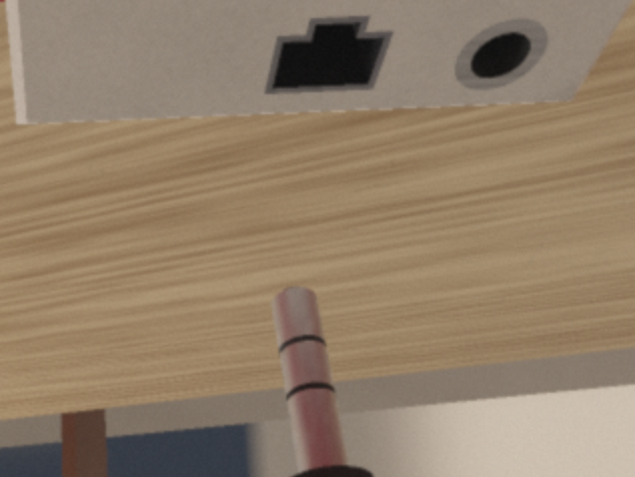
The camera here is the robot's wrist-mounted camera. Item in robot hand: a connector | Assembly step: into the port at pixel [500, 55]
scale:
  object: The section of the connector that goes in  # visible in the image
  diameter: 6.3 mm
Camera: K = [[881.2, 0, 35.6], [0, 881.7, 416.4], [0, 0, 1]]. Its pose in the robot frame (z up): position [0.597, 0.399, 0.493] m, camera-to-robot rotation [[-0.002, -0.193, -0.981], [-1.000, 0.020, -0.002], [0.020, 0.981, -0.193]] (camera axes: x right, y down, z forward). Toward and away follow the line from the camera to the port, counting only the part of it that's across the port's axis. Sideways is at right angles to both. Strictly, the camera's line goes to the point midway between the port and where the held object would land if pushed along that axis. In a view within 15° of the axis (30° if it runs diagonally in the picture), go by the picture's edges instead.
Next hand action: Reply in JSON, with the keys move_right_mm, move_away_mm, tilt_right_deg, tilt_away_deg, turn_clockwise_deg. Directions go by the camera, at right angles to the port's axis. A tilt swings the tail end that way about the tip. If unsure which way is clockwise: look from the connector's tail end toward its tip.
{"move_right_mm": 31.2, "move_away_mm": -19.5, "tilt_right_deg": 0, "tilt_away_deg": 0, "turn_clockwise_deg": 0}
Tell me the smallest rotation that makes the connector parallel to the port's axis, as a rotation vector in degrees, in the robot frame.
[0, 0, 0]
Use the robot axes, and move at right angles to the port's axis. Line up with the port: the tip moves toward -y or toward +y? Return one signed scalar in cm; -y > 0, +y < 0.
+1.9
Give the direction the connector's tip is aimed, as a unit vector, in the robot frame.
[-0.30, -0.01, -0.95]
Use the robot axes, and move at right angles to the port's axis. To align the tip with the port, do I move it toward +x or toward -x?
+x
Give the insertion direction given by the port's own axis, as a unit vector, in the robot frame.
[-0.30, -0.01, -0.95]
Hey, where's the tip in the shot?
(292, 295)
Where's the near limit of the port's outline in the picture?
(498, 34)
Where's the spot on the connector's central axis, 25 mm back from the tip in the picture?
(320, 449)
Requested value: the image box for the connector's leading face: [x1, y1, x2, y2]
[277, 286, 308, 304]
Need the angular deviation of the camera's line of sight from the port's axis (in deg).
46°
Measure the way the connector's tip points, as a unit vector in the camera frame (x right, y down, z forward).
[-0.01, -0.88, 0.48]
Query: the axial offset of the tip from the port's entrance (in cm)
1.2 cm
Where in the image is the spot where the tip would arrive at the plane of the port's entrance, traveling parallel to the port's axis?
(281, 233)
